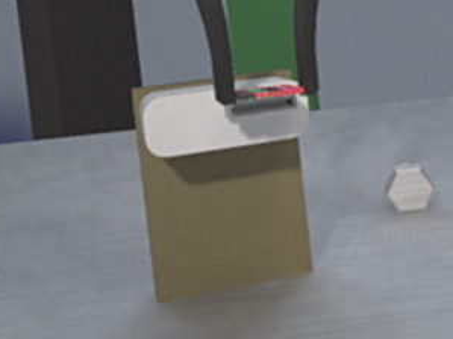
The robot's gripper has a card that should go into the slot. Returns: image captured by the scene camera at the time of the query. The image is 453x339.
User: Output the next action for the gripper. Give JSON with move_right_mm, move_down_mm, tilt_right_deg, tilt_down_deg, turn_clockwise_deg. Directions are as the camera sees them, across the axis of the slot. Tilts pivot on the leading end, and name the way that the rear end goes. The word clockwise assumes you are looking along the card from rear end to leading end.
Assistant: {"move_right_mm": 2.5, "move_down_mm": 6.5, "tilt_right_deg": 0, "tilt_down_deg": 1, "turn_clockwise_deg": -1}
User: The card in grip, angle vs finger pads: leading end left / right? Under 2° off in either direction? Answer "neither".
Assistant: neither
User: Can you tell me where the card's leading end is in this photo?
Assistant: [256, 90]
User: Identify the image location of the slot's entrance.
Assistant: [262, 106]
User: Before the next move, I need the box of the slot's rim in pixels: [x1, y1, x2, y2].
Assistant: [230, 98, 292, 113]
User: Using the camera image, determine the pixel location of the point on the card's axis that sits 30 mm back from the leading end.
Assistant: [270, 94]
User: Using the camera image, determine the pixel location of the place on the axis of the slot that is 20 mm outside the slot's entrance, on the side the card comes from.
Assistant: [271, 110]
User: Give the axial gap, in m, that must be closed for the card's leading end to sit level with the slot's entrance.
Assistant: Hard to tell when looking along the axis: about 0.000 to 0.024 m. A side view would help.
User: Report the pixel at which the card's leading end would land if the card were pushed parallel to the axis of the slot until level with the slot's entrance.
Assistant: [255, 90]
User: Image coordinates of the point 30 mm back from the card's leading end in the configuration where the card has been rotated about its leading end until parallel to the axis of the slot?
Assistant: [270, 95]
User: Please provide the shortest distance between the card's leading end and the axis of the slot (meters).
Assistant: 0.007 m
